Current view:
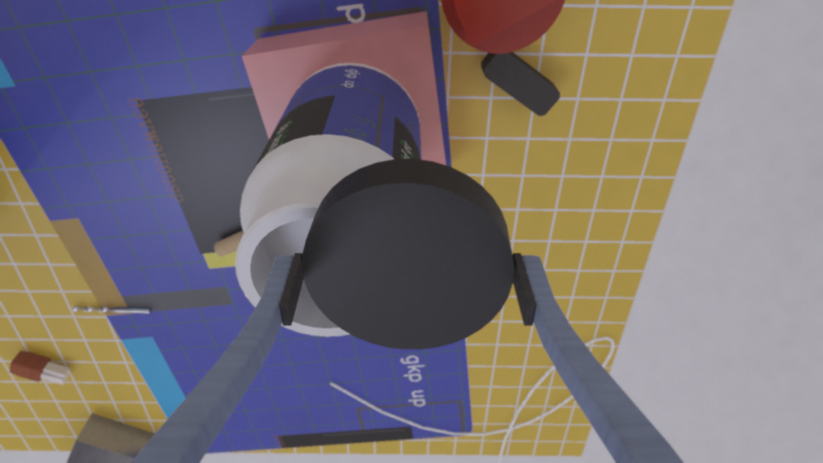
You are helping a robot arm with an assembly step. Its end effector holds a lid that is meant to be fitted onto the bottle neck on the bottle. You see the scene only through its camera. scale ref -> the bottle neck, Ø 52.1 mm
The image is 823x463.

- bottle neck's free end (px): (320, 277)
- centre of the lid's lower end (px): (409, 246)
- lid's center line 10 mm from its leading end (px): (407, 268)
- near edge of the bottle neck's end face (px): (325, 208)
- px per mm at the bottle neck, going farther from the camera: 2.5
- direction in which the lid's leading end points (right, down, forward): [0.05, -0.57, 0.82]
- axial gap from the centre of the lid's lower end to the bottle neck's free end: 3.6 mm
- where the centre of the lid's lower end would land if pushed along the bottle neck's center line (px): (409, 239)
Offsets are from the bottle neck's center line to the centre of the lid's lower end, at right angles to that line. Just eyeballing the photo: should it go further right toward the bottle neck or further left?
It should go further left.
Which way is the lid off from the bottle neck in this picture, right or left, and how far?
Right, 24.8 mm
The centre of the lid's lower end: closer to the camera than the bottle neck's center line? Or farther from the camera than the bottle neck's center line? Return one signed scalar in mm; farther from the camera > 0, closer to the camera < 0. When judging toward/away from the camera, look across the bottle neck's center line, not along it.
-17.8
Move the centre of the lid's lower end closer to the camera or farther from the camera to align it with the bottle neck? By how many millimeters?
farther, 17.8 mm
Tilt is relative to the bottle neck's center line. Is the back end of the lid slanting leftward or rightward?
It slants leftward.
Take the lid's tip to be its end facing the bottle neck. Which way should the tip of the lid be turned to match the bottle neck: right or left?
Left
